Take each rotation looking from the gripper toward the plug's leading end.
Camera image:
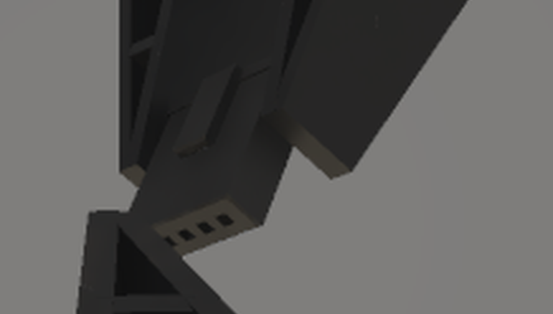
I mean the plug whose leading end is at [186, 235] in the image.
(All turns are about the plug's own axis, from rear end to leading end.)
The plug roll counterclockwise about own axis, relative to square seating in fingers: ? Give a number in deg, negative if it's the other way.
-2
